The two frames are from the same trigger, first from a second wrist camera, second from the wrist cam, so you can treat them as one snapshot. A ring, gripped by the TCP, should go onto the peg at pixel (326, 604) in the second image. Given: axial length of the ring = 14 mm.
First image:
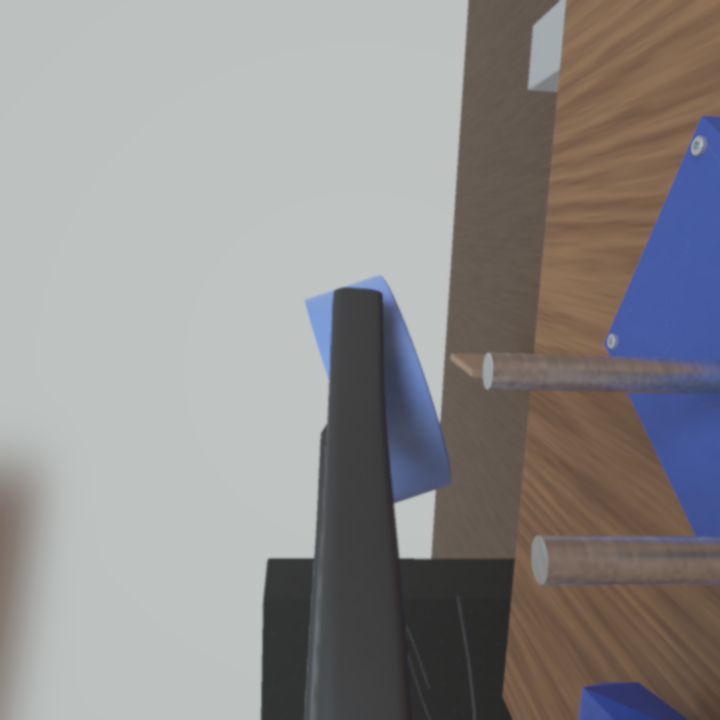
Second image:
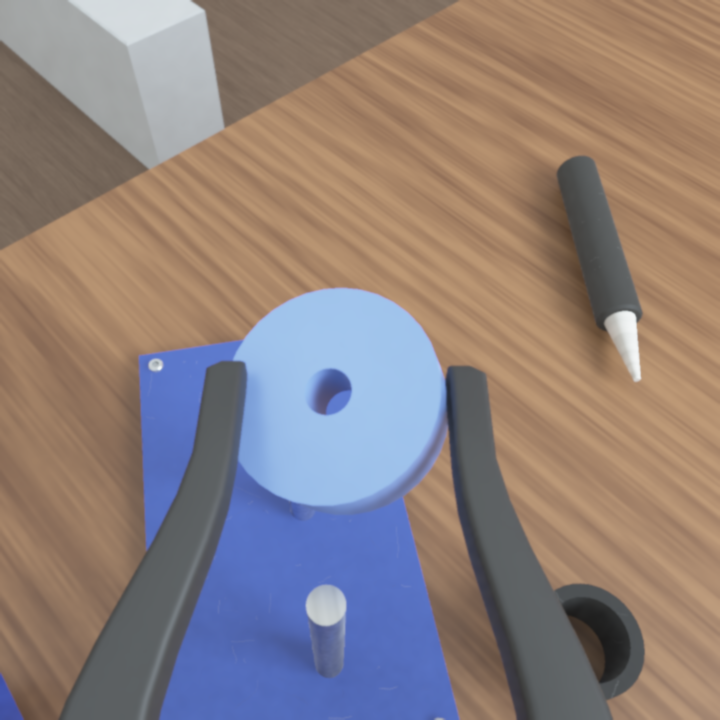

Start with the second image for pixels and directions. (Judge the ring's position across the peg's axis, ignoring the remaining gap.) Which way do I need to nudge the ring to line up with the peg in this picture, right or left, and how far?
Left, 4.1 mm
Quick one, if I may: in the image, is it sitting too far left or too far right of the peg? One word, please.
right
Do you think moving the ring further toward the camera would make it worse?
No
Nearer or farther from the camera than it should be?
farther
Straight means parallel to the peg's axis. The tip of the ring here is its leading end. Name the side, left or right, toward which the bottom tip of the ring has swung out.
right
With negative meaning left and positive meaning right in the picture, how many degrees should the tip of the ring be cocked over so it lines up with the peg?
-15°
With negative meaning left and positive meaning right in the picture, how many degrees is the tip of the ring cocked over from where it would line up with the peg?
15°
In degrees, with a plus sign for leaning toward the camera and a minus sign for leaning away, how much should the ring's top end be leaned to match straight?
-14°
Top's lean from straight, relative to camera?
14° toward the camera.
